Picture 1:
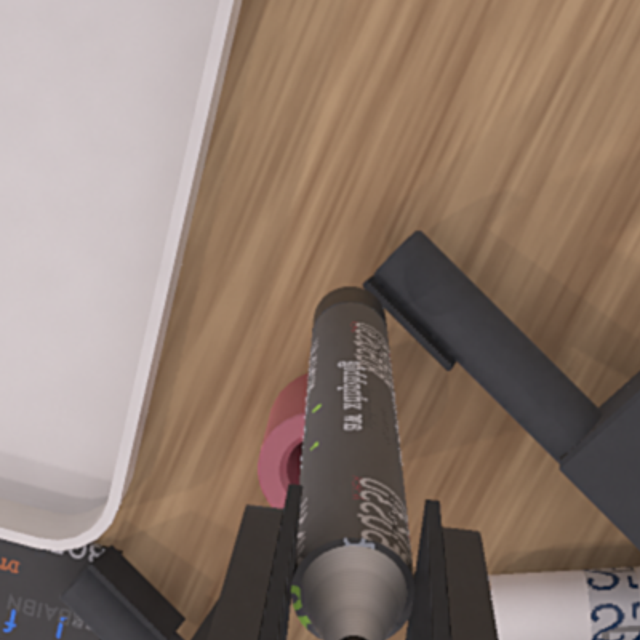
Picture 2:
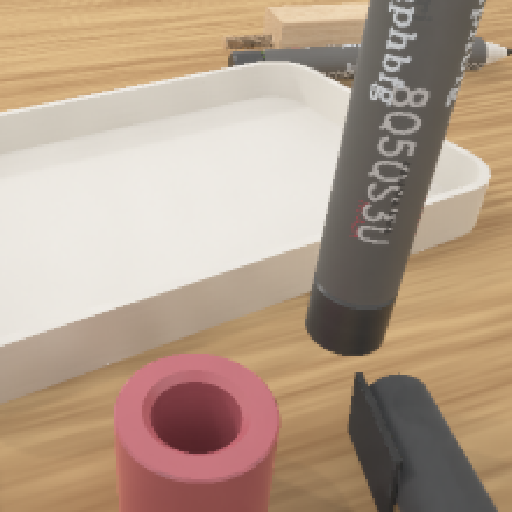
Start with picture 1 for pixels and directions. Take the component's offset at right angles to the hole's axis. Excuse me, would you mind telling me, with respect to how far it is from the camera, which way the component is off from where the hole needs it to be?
Too near the camera
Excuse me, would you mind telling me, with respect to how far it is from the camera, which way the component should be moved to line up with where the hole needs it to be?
Farther from the camera
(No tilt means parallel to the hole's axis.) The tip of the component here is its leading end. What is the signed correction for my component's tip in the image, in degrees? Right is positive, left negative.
2°
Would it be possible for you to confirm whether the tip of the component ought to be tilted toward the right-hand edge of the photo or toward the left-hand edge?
It ought to be tilted toward the right-hand edge.
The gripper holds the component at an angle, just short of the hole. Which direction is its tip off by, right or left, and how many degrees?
Left, 2 degrees
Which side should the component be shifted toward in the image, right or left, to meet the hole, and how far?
Left, 1.6 mm
